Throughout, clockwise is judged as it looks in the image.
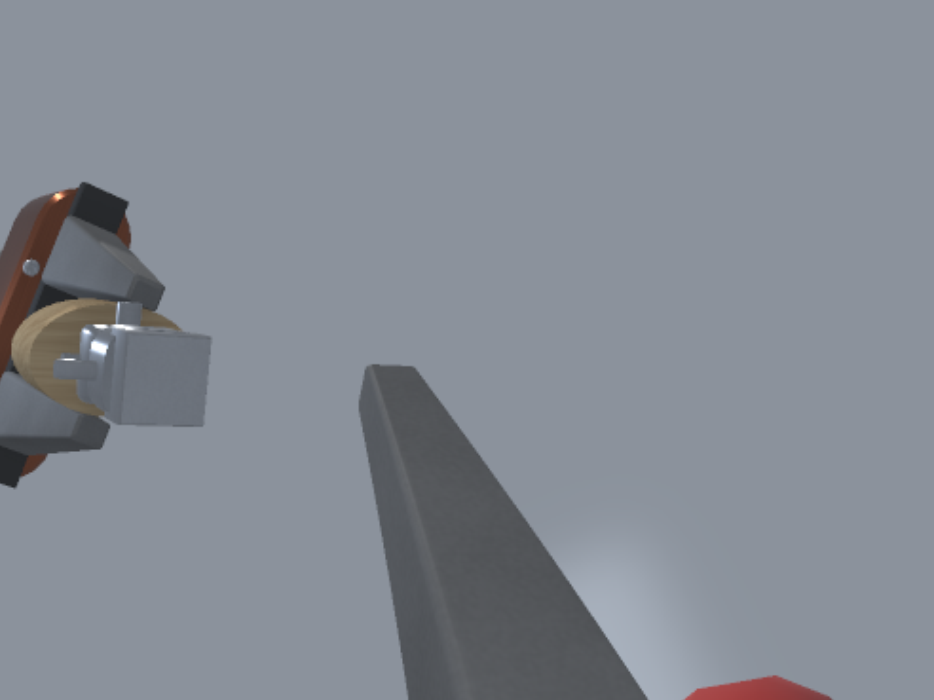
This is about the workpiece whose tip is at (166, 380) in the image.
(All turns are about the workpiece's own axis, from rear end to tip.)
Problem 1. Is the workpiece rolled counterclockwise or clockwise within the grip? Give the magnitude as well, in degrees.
counterclockwise, 18°
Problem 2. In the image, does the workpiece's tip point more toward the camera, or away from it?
toward
